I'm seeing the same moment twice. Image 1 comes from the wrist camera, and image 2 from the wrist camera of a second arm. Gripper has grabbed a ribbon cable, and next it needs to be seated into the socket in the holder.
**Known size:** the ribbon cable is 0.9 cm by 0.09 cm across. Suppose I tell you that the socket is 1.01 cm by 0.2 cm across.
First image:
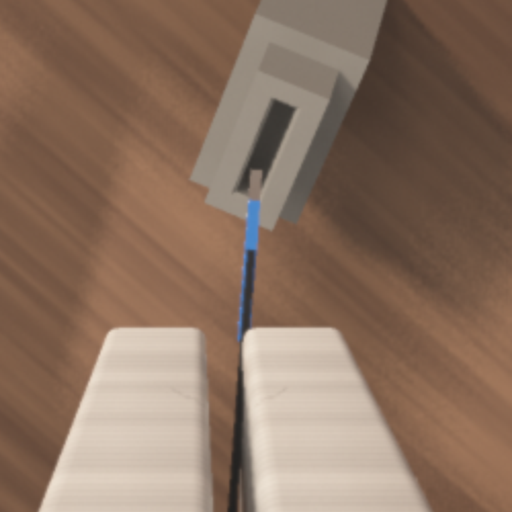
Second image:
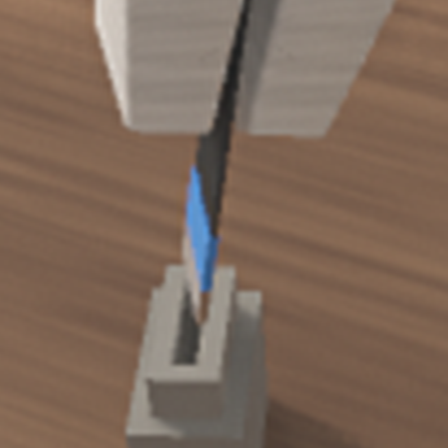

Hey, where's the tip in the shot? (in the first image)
(252, 214)
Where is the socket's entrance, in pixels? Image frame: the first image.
(265, 152)
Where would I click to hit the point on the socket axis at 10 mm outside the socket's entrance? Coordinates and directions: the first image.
(240, 219)
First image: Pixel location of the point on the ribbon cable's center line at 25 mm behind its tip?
(236, 442)
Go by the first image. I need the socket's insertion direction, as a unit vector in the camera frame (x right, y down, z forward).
[0.25, -0.43, 0.87]
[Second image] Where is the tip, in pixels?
(194, 286)
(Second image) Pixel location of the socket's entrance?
(192, 321)
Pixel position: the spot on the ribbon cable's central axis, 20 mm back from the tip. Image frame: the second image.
(218, 109)
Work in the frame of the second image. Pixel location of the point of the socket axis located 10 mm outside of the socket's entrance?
(183, 239)
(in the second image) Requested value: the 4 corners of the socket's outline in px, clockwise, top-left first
(187, 282), (209, 283), (196, 362), (173, 362)
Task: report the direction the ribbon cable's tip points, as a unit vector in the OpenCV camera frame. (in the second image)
[-0.12, 0.74, 0.66]
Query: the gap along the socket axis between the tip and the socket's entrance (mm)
6.2 mm
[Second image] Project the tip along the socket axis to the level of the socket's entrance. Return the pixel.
(199, 337)
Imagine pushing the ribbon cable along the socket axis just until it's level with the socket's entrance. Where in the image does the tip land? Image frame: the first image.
(267, 173)
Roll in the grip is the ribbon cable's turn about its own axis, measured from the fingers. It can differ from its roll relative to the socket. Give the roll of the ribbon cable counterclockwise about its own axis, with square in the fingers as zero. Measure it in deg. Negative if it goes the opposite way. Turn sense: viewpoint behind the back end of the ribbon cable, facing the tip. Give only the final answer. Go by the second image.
-2
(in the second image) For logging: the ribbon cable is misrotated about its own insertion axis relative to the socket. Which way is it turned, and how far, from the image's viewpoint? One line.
counterclockwise 15 degrees
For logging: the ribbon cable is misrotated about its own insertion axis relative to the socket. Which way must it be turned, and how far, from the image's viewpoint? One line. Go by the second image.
clockwise 15 degrees
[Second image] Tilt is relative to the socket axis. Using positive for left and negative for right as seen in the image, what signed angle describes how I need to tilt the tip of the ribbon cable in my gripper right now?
-9°
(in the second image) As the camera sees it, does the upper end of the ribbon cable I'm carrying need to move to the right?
No
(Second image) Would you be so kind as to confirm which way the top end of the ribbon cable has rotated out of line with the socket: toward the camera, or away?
Toward
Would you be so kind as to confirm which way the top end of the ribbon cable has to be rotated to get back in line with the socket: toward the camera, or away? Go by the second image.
Away
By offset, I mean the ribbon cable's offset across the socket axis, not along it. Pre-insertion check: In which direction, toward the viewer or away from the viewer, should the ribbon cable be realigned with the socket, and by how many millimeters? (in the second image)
Away from the viewer, 2.0 mm
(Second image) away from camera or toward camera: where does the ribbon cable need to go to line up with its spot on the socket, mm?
away from camera, 2.0 mm
